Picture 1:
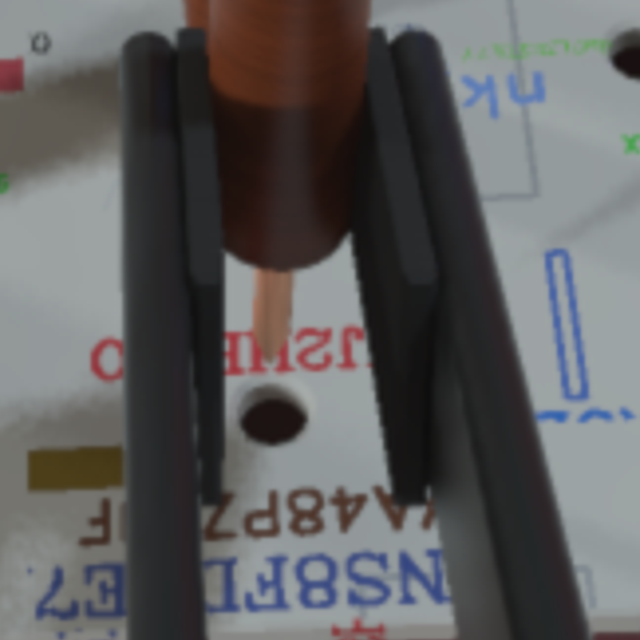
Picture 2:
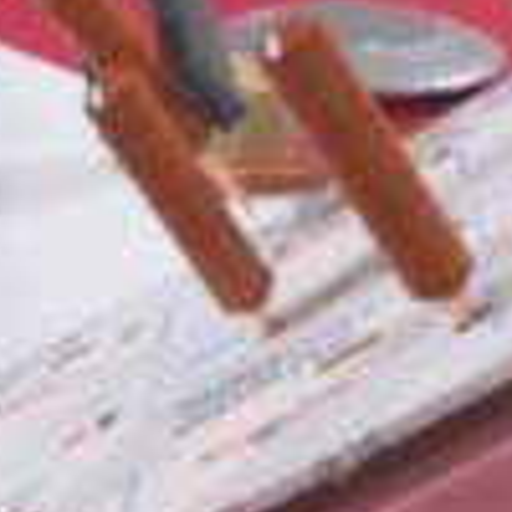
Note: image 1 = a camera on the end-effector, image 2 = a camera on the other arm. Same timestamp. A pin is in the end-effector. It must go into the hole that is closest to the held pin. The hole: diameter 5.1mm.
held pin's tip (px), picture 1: (269,362)
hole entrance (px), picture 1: (272,410)
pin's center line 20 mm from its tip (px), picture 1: (280,183)
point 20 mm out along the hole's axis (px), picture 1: (258,256)
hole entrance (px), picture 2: (278,248)
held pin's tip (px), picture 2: (256,216)
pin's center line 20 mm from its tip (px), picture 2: (179,124)
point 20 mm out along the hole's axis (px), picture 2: (211,150)
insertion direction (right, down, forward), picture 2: [0.53, 0.82, 0.20]
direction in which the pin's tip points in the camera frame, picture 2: [0.60, 0.76, 0.24]
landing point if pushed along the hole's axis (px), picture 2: (278,248)
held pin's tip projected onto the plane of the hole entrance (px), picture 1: (273,410)

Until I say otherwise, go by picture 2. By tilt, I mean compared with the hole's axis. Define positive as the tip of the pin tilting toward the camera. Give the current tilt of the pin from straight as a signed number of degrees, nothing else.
-2

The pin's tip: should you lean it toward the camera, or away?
toward

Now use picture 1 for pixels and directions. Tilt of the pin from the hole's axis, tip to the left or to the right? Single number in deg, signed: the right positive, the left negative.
-5

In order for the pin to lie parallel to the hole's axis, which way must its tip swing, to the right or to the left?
right
